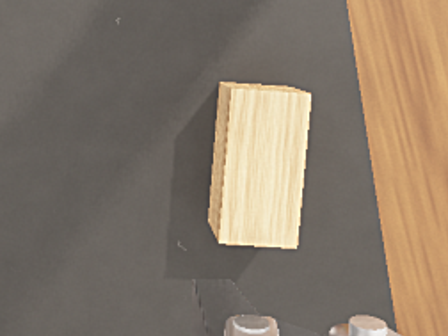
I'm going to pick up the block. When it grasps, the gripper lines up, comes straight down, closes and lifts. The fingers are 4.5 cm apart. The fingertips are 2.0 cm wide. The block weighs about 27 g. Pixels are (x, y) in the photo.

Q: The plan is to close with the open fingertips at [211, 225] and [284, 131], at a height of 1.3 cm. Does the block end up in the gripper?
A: No.
